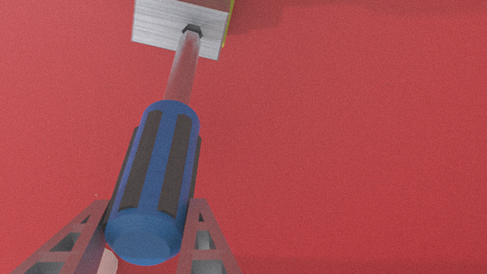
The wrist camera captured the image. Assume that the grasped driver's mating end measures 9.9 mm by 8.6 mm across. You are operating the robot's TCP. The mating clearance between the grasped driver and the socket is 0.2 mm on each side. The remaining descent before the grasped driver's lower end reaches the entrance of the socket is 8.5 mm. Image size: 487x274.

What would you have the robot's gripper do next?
Tilt the grasped driver's back end 3° toward the viewer, pivoting on its tip. Turn it 5° anticlockwise, as seen from its back end. Shift the grasped driver 1 mm away from the viewer. Then guide it straight in.
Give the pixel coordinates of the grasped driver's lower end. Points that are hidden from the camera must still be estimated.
[190, 39]
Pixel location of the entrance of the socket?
[192, 33]
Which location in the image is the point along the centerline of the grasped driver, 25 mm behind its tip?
[184, 66]
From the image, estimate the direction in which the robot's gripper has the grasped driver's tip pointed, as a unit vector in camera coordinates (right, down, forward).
[0.02, -0.64, 0.77]
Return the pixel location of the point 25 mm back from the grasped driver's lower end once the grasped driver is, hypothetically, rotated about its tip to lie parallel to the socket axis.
[183, 64]
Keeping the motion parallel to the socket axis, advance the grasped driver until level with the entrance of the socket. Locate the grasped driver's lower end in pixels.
[192, 31]
